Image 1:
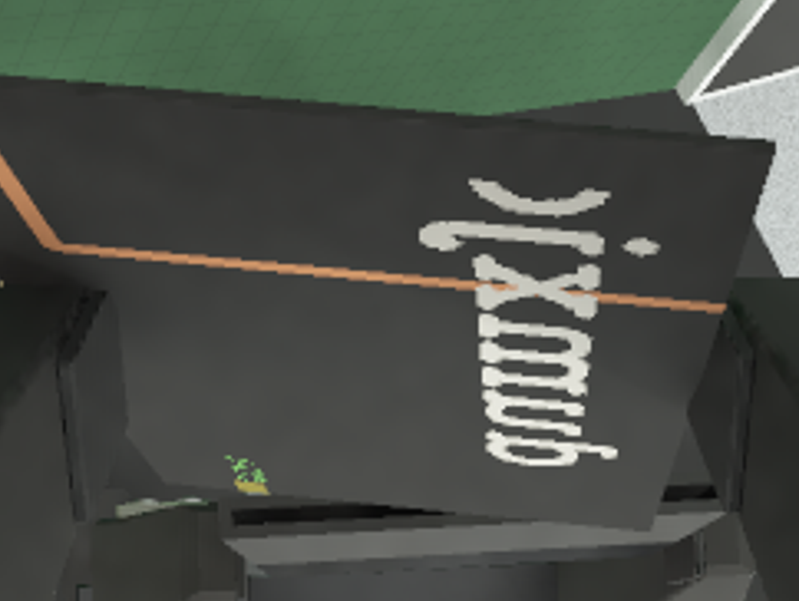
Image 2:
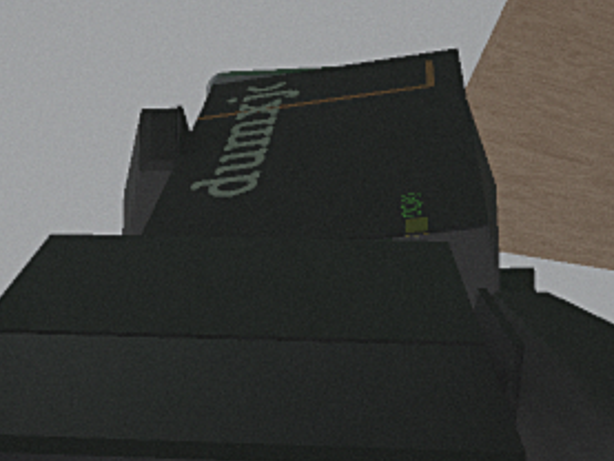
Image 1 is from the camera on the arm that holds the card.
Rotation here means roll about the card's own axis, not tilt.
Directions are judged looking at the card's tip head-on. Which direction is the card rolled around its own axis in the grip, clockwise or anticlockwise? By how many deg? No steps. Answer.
anticlockwise, 8°

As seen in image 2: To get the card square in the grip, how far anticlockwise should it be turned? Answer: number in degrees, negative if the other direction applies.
-8

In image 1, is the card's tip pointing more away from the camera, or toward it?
away
